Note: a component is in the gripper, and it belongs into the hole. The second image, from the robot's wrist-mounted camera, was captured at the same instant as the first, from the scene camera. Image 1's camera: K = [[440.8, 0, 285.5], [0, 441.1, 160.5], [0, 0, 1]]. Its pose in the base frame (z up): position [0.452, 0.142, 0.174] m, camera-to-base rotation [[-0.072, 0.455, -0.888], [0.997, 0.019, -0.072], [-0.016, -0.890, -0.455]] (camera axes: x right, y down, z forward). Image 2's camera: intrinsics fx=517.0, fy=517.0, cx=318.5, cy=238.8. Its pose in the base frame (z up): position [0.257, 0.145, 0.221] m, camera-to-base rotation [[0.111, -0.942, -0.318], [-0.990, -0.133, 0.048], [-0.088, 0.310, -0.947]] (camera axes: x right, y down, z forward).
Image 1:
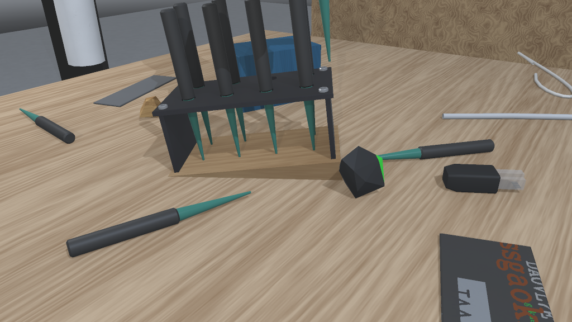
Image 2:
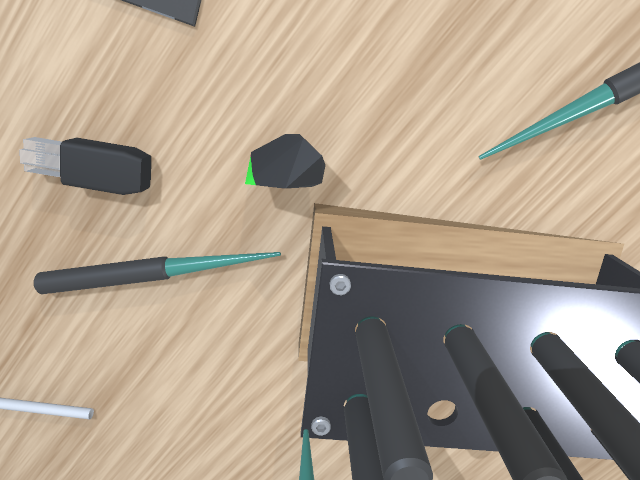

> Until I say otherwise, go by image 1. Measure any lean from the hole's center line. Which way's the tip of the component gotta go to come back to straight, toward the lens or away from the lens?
Toward
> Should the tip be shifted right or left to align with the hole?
left
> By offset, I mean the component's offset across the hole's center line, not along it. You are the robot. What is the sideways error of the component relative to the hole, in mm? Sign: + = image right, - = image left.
+40.6 mm
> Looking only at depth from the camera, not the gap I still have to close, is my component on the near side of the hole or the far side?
It's on the far side.
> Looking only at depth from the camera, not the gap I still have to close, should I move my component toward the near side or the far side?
Toward the near side.
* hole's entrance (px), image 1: [270, 78]
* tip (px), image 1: [329, 61]
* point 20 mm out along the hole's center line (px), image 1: [266, 48]
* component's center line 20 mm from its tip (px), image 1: [326, 31]
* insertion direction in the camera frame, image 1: [0.13, 0.89, 0.44]
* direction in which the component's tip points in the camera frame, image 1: [0.13, 0.87, 0.48]
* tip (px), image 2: [306, 431]
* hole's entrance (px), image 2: [442, 413]
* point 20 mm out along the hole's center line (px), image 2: [462, 462]
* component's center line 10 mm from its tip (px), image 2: [306, 455]
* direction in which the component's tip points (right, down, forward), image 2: [-0.03, -0.29, 0.96]
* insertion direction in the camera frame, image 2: [-0.03, -0.32, 0.95]
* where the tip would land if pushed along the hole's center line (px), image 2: [305, 418]
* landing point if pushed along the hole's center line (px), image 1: [330, 69]
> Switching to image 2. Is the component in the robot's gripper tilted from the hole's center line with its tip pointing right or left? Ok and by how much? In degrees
1° left
